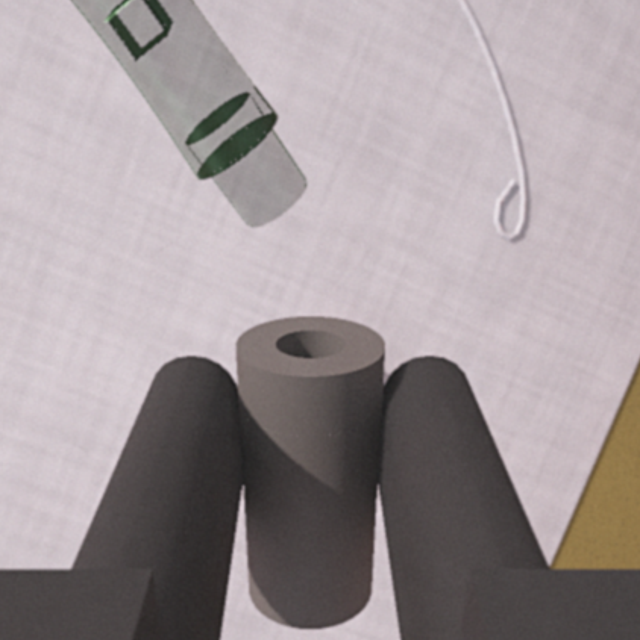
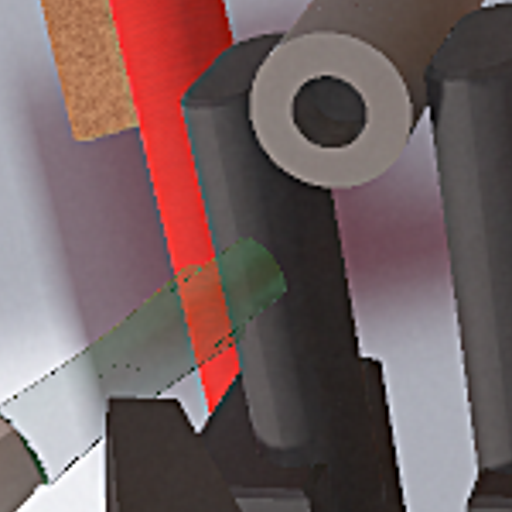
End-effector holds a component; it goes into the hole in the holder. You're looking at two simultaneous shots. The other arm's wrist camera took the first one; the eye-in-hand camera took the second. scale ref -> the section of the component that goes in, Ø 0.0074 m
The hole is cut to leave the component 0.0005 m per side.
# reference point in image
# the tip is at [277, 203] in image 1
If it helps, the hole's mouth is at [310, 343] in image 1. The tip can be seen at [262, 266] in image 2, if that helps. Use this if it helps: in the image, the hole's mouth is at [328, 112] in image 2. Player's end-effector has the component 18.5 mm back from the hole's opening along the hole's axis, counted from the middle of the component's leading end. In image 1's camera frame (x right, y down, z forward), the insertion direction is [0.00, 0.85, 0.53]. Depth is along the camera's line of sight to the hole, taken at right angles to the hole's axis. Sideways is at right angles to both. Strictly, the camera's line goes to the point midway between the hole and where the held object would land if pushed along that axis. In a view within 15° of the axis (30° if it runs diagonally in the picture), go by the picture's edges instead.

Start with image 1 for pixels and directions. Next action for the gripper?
Swing the component's rear end 33 deg to the right and 9 deg further from the camera, pivoting on its tip. Move the component 3.4 mm to the right and 8.3 mm further from the camera. Then slide it straight in.
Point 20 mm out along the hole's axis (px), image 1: [310, 169]
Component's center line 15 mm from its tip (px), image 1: [179, 65]
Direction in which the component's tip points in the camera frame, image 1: [0.55, 0.62, 0.56]
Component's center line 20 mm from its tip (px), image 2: [115, 377]
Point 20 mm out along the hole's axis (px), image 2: [271, 198]
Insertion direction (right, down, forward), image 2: [0.43, -0.59, 0.68]
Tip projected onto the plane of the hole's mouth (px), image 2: [314, 184]
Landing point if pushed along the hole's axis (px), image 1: [281, 374]
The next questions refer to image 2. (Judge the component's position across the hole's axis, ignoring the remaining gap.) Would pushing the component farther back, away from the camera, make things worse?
Yes
